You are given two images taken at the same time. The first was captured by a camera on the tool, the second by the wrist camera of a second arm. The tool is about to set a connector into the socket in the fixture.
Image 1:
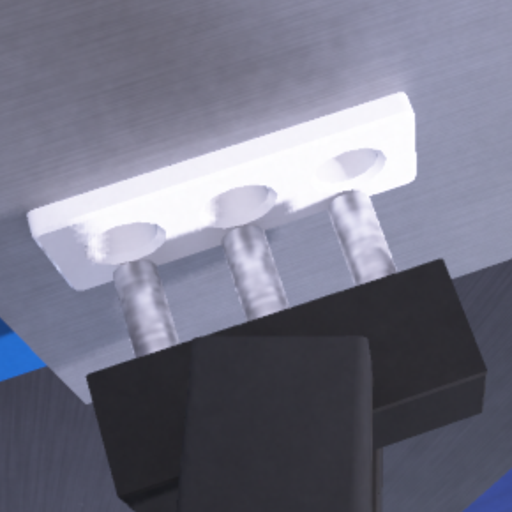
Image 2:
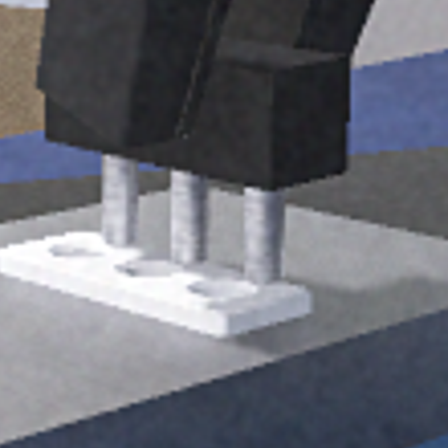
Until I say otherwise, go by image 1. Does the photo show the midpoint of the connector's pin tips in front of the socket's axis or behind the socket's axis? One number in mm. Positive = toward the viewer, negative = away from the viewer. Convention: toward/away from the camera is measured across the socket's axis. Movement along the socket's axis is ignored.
-6.2
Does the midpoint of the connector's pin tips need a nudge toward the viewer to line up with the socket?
Yes
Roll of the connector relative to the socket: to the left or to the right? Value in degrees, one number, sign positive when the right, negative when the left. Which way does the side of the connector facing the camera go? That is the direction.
0
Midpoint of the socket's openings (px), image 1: (238, 206)
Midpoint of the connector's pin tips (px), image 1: (242, 237)
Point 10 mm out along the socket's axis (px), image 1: (268, 291)
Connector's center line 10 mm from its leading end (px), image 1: (269, 317)
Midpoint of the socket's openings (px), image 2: (148, 268)
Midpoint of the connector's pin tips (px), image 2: (189, 258)
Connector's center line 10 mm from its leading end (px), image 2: (190, 176)
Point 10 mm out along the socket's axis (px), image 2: (148, 185)
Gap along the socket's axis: 0.4 mm
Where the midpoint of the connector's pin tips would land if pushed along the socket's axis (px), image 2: (189, 260)
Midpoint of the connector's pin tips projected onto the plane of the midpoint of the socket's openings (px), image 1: (241, 234)
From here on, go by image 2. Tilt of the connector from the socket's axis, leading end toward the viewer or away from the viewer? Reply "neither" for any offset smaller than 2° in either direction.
neither
